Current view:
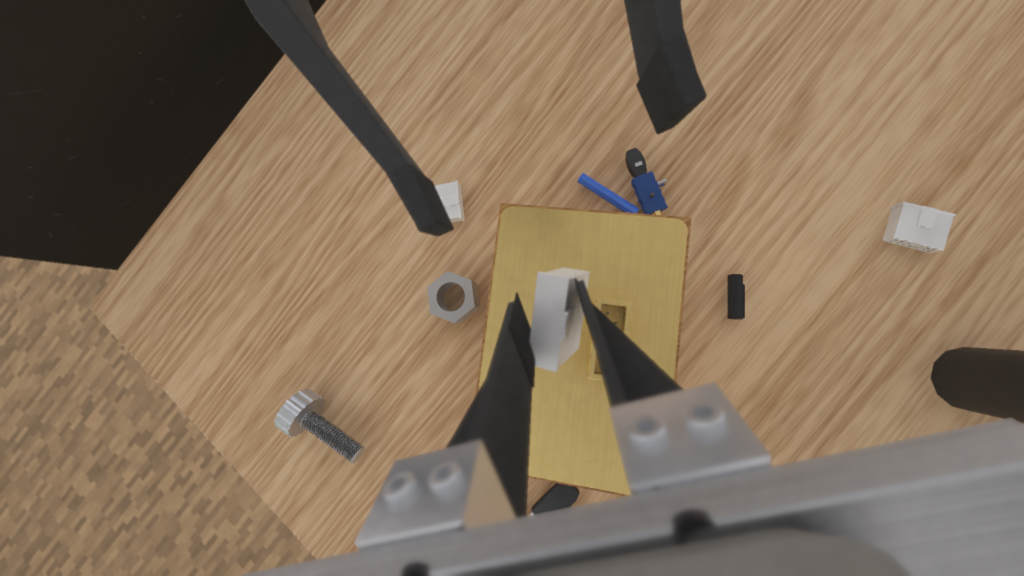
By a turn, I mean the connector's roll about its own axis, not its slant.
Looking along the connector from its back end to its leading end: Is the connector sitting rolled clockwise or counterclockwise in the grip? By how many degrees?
Clockwise, 26°
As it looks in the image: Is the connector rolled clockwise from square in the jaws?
Yes
